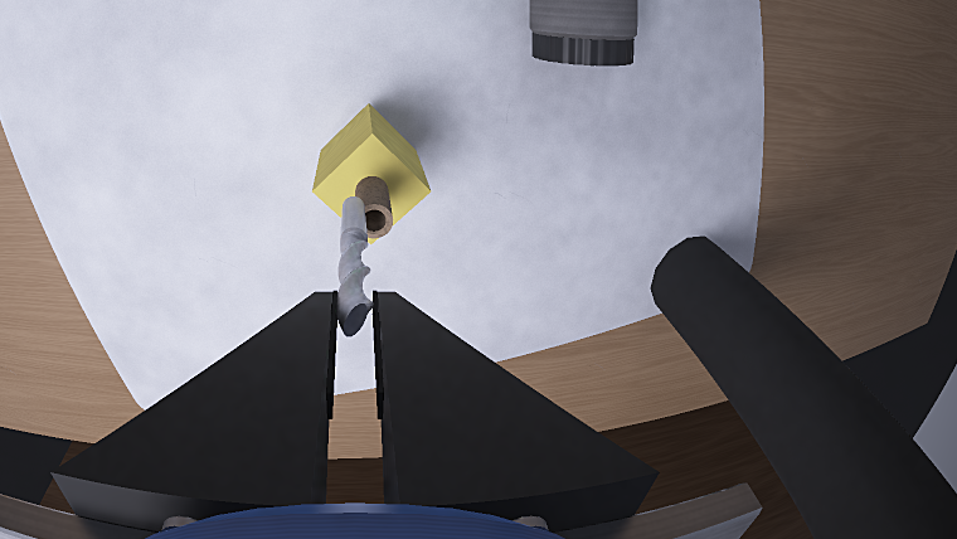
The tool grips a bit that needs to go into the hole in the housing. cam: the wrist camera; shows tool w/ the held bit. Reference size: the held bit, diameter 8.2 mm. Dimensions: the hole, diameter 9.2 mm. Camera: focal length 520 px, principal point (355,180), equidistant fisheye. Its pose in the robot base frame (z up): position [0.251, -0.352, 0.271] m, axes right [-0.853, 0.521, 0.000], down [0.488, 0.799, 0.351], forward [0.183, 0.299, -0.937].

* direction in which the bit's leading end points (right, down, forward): [-0.01, -0.19, 0.98]
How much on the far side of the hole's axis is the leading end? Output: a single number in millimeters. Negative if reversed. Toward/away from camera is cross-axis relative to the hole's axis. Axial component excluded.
-6.9
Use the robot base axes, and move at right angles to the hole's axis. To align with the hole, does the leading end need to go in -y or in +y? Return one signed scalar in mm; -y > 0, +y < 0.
-9.7
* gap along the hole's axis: 0.7 mm
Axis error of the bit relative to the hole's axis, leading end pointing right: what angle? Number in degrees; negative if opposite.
-1
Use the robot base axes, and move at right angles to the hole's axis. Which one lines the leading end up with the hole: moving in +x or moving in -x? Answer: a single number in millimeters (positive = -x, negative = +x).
3.3
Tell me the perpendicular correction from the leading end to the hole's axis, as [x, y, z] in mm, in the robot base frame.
[-3.3, 9.7, 0.0]
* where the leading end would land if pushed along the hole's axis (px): (353,205)
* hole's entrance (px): (374,221)
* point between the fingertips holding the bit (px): (355,302)
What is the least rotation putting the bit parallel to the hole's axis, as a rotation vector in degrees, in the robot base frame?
[-8, 5, 0]
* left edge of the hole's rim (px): (362,222)
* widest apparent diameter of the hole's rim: 24 px
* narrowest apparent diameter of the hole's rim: 22 px
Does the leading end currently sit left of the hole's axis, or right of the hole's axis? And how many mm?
left, 7.6 mm
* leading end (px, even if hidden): (353,206)
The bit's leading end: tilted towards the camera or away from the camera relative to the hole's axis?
away
